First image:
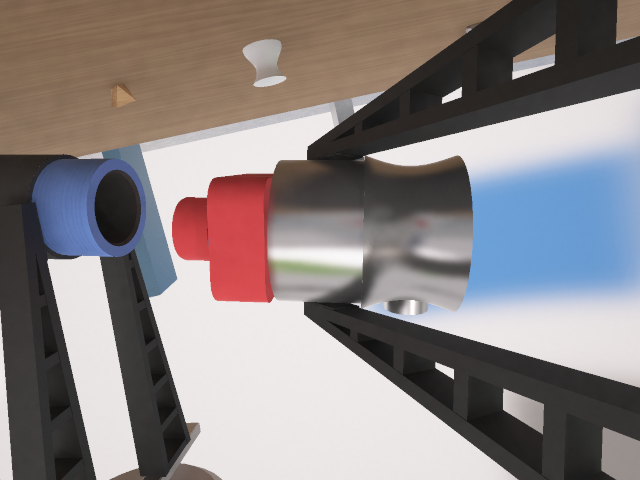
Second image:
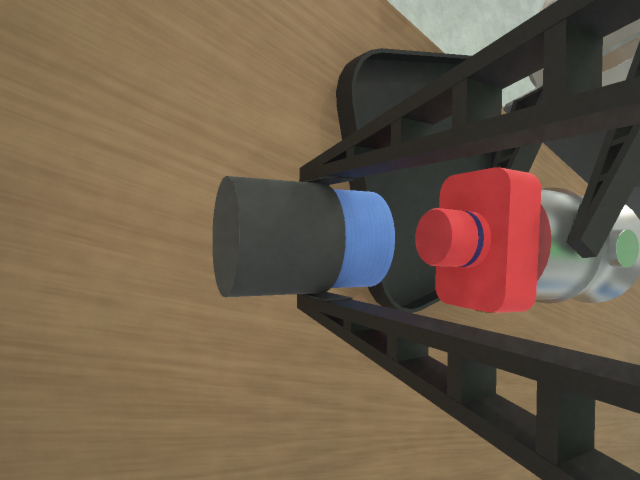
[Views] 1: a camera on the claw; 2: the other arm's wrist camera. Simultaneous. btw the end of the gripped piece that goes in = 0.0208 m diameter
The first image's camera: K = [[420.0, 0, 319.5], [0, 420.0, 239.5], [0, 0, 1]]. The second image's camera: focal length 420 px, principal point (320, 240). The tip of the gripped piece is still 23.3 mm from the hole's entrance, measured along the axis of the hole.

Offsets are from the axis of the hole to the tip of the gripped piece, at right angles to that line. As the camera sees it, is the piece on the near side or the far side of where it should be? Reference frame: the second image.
the near side

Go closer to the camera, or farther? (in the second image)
Farther.

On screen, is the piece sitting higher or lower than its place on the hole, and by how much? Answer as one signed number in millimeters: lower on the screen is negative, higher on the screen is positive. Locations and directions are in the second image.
+1.3 mm

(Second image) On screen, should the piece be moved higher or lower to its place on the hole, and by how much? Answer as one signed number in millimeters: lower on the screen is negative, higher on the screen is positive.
-1.3 mm

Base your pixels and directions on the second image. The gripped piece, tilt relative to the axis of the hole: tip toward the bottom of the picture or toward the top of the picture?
up

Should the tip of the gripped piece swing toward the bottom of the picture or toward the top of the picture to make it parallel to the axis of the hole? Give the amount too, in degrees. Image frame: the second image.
down, 2.4°

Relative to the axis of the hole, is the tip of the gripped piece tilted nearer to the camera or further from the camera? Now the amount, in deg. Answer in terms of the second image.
further, 0.4°
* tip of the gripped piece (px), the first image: (185, 228)
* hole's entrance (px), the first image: (119, 208)
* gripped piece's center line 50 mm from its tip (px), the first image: (336, 231)
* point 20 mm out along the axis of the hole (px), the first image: (176, 209)
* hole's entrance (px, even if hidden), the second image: (367, 239)
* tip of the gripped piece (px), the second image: (432, 236)
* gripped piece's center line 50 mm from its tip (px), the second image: (530, 244)
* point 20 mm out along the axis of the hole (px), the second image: (413, 240)
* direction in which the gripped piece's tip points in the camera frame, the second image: [-0.91, -0.06, -0.42]
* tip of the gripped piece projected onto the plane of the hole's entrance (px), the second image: (377, 235)
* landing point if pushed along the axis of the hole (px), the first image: (119, 227)

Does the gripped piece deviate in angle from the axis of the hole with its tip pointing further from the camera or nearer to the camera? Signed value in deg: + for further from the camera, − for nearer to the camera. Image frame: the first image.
-2.4
